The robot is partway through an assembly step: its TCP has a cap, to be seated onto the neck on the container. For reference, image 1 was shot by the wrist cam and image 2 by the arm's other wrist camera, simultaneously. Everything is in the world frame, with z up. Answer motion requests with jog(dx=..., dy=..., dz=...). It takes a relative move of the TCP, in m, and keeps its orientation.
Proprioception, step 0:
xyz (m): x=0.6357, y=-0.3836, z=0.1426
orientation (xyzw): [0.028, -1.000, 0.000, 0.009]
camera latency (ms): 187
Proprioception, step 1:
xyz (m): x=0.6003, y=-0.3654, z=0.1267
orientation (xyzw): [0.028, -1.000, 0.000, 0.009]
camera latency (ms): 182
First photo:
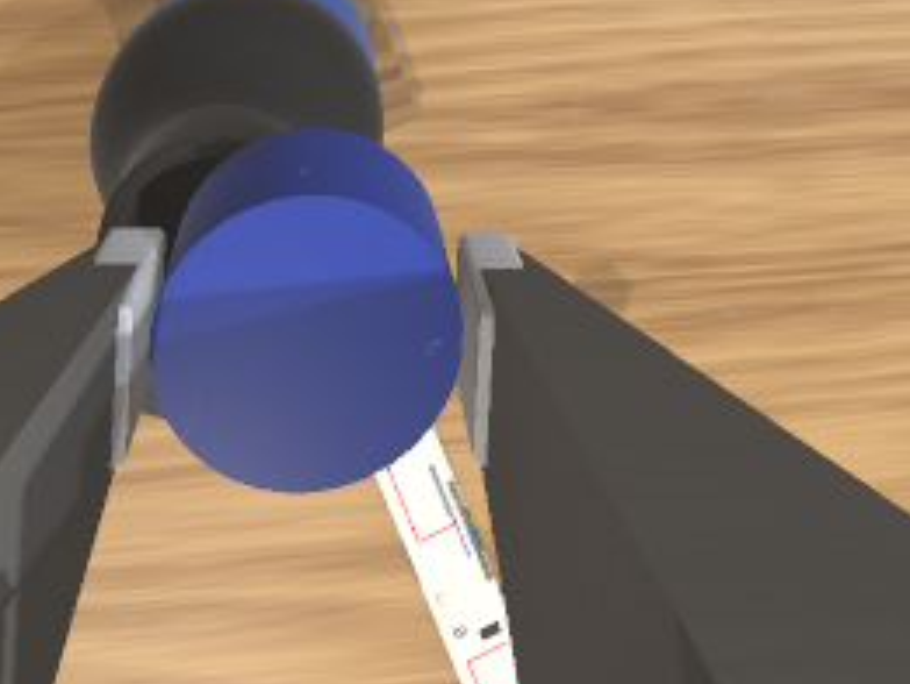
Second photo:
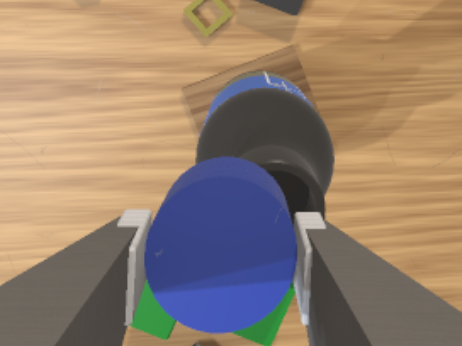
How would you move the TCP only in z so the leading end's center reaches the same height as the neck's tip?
jog(dx=0.0000, dy=0.0000, dz=-0.0041)

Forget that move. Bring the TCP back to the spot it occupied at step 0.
jog(dx=0.0354, dy=-0.0182, dz=0.0159)
